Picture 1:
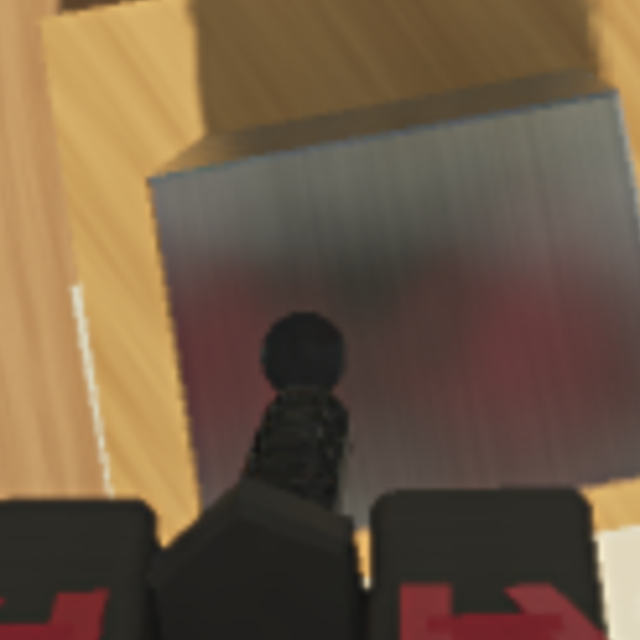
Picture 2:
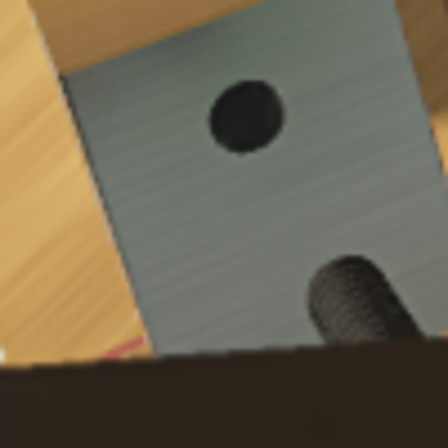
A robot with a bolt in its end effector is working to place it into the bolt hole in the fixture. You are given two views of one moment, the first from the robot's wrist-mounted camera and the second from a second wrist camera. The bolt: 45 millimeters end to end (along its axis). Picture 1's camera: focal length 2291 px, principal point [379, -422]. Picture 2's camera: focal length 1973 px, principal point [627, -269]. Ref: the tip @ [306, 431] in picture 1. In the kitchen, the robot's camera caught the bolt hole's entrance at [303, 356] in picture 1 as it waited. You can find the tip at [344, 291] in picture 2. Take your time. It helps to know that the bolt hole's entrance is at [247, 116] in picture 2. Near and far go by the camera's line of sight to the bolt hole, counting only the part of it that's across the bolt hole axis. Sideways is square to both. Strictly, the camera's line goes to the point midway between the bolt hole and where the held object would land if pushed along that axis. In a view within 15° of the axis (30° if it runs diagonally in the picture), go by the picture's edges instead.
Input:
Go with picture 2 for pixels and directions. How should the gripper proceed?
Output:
Shift the bolt 2 mm closer to the camera. Then push it straight in.
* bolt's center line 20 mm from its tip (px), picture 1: [288, 502]
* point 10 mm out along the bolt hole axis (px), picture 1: [296, 378]
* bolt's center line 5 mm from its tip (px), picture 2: [363, 323]
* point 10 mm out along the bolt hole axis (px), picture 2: [274, 161]
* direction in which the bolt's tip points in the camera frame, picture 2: [-0.39, -0.19, 0.90]
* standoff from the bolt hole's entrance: 30 mm
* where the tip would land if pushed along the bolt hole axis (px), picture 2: [251, 134]
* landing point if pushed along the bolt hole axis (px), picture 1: [326, 354]
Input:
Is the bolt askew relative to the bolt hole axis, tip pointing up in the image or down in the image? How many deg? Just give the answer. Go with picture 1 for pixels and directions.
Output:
0.0°
